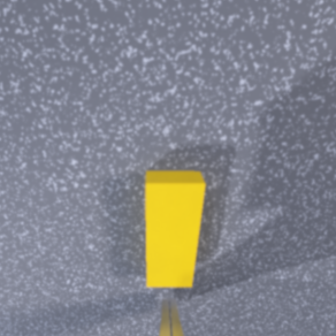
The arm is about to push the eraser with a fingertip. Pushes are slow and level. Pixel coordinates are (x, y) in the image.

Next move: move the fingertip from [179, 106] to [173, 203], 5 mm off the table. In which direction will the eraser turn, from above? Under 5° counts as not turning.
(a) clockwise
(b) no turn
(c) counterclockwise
b
